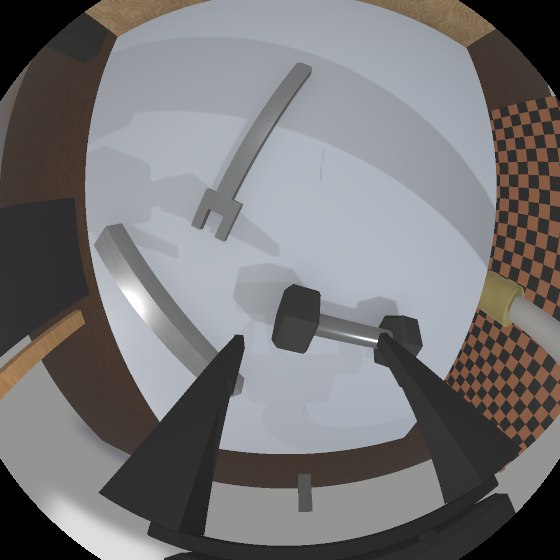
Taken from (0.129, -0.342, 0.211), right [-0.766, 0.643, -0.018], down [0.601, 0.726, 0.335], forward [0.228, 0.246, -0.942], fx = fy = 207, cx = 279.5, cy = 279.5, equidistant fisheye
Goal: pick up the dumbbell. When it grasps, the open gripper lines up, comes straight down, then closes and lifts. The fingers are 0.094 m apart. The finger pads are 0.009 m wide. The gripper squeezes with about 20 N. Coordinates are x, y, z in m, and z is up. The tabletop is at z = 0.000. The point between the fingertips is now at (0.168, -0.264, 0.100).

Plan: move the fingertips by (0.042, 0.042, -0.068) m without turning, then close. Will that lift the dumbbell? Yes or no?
No
